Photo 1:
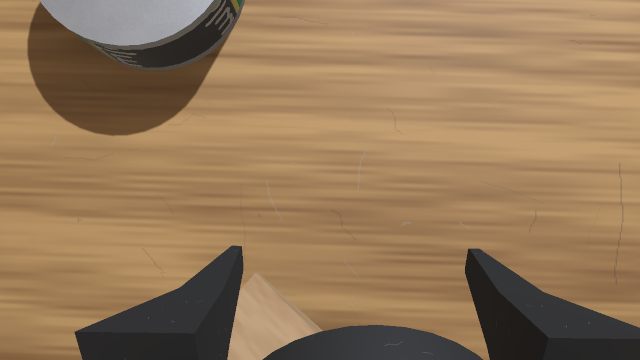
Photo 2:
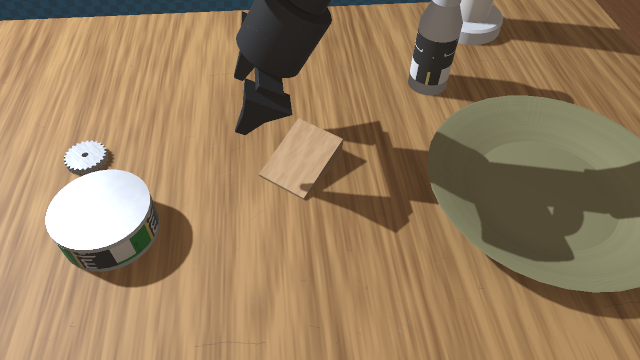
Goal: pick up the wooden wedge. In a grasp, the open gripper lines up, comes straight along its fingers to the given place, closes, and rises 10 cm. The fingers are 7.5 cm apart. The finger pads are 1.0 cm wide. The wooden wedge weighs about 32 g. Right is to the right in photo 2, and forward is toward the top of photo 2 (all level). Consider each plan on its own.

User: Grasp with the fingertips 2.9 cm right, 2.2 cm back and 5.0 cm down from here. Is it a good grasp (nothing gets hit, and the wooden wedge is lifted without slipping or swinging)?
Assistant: No.

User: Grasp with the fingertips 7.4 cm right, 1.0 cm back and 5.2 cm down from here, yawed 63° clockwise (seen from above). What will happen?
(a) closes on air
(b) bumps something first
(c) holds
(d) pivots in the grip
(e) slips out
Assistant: b

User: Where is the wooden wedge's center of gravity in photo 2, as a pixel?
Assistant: [306, 154]

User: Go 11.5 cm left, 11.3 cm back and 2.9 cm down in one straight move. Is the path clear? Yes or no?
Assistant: No
